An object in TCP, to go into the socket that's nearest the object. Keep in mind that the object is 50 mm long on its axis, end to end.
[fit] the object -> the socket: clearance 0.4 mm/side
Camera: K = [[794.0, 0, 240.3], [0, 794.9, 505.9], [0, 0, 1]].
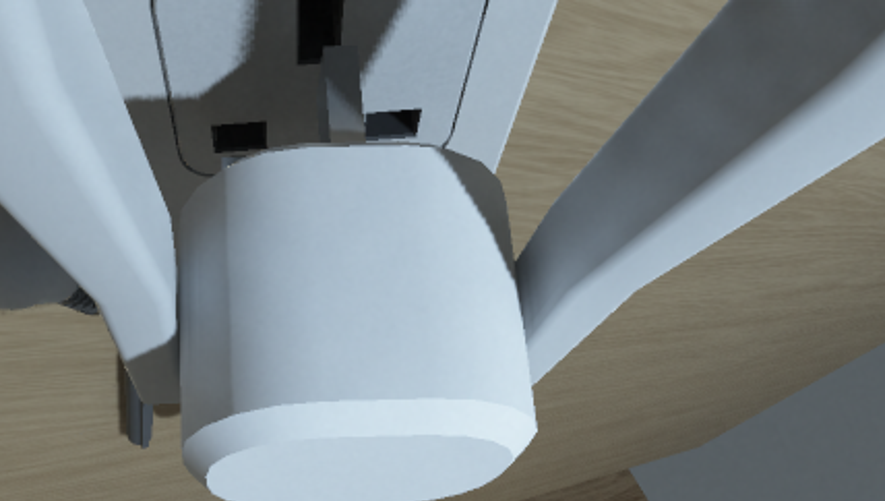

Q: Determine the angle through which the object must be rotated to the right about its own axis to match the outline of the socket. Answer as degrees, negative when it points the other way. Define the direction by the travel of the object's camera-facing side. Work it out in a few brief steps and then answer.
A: Across its tip, its midline runs from [221, 115] to [435, 111]
Matched to the socket, that would run from [221, 121] to [437, 105]
So it's rolled about 4° to the right
=> -4
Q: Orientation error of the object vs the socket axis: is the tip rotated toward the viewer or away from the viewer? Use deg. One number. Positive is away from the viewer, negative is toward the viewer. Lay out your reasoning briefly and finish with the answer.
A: Tip at [328, 113]
30 mm back along its center line: [343, 321]
If it were straight, that would be at [346, 317]
The difference has a component of 3.0 px away from the viewer
At about 4.03 px/mm, that's 3.0 / 4.03 = 0.7 mm
Its rear end leans asin(0.7 / 30) = 1° that way, so its tip points toward the viewer
=> -1
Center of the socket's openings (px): [317, 79]
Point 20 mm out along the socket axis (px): [328, 208]
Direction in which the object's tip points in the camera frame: [-0.03, -0.97, 0.25]
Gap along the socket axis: 5.6 mm
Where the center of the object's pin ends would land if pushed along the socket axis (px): [325, 79]
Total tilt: 2°
